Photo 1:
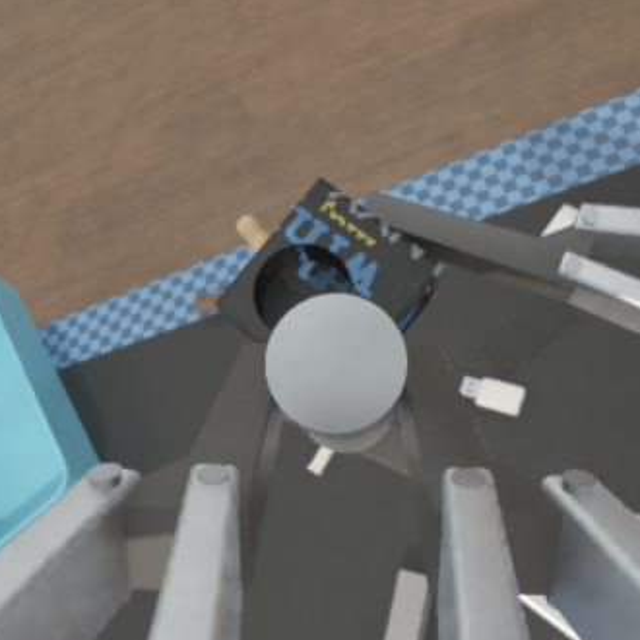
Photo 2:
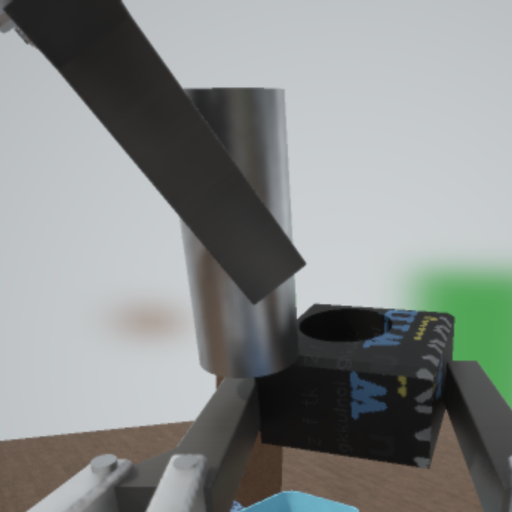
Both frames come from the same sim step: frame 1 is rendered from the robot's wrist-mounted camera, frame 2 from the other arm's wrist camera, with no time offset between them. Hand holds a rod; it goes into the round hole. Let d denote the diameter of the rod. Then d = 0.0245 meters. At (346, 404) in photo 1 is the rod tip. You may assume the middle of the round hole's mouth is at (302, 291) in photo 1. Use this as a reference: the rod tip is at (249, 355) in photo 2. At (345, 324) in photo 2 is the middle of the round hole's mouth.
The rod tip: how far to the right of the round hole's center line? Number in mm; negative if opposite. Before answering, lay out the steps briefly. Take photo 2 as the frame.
Tip at (249, 355), round hole at (345, 324)
Gap along the axis ≈ 0.5 mm
Pushed straight in, it lands at (250, 357)
Its miss has a component of 97.4 px to the left
Scale that way ≈ 3.75 px/mm
Offset = 97.4 / 3.75 = 26.0 mm
Final answer: -26.0
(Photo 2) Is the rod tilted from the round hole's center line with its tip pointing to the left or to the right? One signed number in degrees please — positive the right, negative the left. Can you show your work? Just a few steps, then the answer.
Tip at (249, 355)
50 mm back along its center line: (228, 139)
If it were straight, that would be at (225, 139)
The difference has a component of 3.9 px to the right
At about 4.81 px/mm, that's 3.9 / 4.81 = 0.8 mm
Its tail end leans asin(0.8 / 50) = 1° that way, so its tip points to the left
Final answer: -1
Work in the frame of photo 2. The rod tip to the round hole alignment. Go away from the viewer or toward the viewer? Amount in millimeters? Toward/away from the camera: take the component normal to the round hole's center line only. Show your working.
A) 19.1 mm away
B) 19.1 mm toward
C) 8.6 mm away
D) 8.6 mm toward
Photo 2: tip at (249, 355), round hole at (345, 324)
Photo 1: tip at (346, 404), round hole at (302, 291)
Let g be the gap along the axis, d the offset away from photo 2's camera, and s the offset to the right in photo 2
s ≈ -26.0 mm
In photo 2 it looks -7.1 mm out along the axis: 0.94 g + 0.35 d + 0.03 s = -7.1
In photo 1 it looks -0.3 mm across the axis (right is positive): -0.8 d + 0.6 s = -0.3
Solving: g = 0.4 mm, d = -19.1 mm
Final answer: A
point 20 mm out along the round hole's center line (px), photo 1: (294, 268)
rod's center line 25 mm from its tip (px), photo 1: (342, 390)
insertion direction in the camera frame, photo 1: [0.07, 0.21, 0.97]
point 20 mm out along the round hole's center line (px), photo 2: (343, 254)
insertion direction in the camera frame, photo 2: [0.03, 0.91, 0.41]
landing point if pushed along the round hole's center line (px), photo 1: (346, 404)
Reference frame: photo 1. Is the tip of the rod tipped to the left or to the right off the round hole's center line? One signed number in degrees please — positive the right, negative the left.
-1
